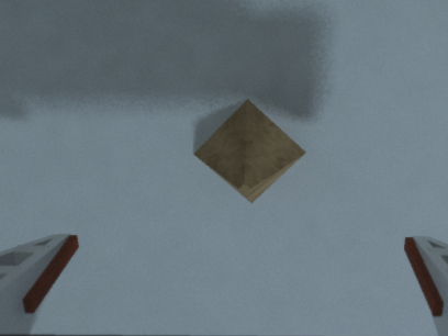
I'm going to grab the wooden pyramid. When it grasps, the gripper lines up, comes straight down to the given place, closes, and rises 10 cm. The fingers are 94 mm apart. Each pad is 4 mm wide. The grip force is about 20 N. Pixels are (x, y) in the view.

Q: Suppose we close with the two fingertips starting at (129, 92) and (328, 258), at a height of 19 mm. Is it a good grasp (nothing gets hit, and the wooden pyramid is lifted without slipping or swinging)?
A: Yes
